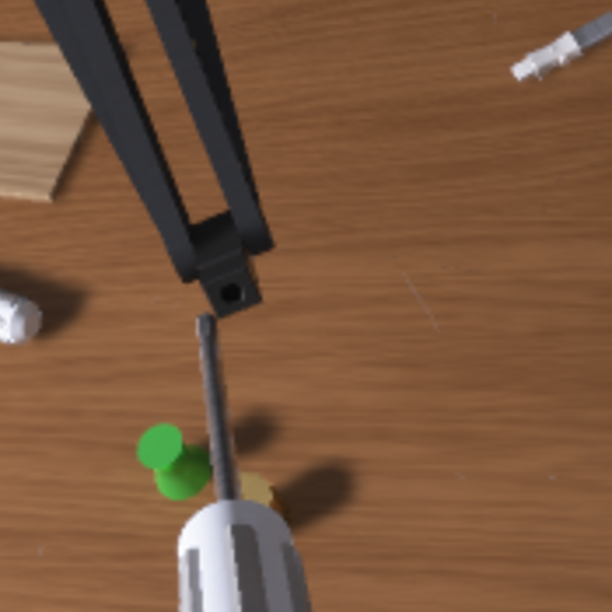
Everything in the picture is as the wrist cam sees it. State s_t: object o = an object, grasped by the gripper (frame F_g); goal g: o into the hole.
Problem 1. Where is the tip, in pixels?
(206, 320)

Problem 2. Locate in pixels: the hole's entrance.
(232, 294)

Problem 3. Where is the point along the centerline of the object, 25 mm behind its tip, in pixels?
(215, 387)

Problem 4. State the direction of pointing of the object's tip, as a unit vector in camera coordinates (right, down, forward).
[0.00, -0.39, 0.92]

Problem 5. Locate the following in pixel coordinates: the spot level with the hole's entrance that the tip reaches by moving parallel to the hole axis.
(202, 298)

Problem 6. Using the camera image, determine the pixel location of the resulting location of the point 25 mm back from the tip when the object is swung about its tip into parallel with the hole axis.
(221, 404)

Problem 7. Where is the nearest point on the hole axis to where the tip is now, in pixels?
(237, 316)

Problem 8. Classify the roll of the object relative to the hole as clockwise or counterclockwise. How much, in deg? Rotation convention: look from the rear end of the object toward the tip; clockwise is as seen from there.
Can't tell exactly from this view: somewhere between 33° clockwise and 14° counterclockwise. A closer look or another angle would help.

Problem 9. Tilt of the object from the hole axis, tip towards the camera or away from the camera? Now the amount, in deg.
7° away

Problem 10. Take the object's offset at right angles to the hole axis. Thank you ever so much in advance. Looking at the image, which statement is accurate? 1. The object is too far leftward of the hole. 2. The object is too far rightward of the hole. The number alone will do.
1
